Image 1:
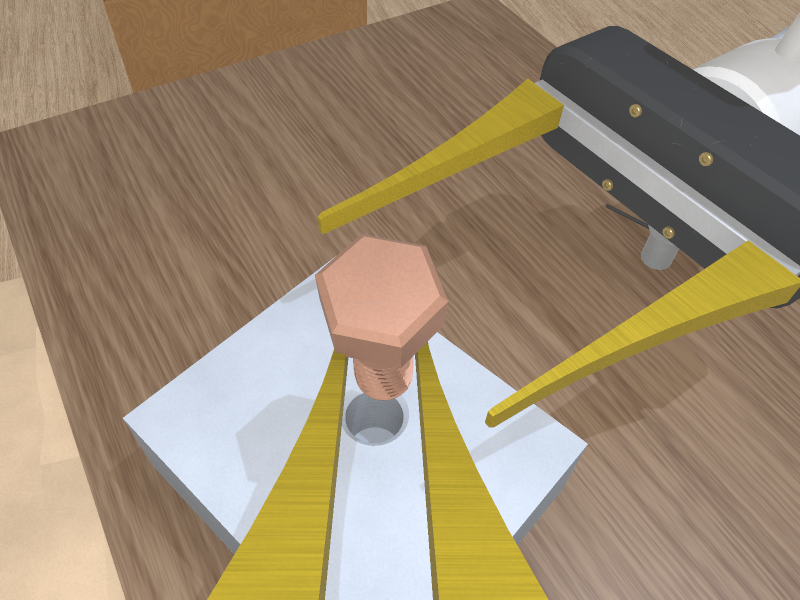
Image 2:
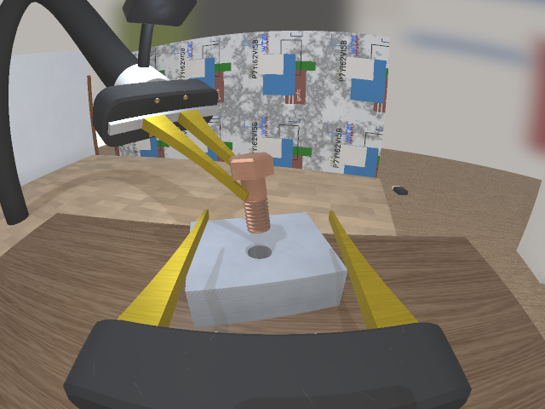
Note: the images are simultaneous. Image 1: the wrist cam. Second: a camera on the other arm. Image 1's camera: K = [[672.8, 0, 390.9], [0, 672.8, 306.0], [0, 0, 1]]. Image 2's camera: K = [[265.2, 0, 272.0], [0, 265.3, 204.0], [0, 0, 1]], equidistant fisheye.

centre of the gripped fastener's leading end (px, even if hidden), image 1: (383,374)
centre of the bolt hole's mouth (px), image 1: (374,413)
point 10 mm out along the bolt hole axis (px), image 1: (374,400)
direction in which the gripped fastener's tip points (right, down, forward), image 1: [0.00, 0.47, 0.88]
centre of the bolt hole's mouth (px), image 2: (259,250)
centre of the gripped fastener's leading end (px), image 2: (259,228)
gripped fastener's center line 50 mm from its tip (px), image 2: (251,169)
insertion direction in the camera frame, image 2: [-0.02, 0.90, 0.43]
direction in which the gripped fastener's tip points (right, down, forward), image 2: [0.10, 0.94, 0.33]
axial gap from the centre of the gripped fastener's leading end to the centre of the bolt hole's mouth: 24.3 mm
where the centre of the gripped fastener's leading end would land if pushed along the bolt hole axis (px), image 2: (259,252)
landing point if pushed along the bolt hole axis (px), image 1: (383,409)
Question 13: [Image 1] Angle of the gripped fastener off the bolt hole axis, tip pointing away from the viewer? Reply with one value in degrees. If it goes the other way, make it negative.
8.9
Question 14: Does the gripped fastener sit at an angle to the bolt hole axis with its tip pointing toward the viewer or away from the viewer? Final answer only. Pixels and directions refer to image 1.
away
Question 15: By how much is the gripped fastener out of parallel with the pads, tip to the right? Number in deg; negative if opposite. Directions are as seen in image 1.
1.2
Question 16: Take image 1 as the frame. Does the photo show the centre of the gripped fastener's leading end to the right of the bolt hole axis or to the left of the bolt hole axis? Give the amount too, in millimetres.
right, 3.2 mm
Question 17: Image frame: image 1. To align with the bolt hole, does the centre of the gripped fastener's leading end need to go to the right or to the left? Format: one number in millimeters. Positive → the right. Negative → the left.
-3.2
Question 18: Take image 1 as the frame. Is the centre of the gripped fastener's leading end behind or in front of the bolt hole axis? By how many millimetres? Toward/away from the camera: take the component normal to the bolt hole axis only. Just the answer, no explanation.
behind, 2.0 mm
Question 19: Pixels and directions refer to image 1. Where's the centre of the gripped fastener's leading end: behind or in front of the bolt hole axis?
behind
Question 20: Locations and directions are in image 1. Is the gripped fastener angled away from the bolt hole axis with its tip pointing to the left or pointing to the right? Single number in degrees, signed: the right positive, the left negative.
1.3
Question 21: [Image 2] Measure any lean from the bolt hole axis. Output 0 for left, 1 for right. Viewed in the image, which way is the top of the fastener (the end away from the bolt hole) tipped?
0
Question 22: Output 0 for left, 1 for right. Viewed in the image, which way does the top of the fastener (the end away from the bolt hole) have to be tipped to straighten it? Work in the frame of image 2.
1
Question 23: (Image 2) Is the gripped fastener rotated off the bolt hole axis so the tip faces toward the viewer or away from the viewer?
toward
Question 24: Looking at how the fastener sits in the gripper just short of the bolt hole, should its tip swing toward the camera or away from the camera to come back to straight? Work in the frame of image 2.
Its tip should swing 6.4° away from the camera.
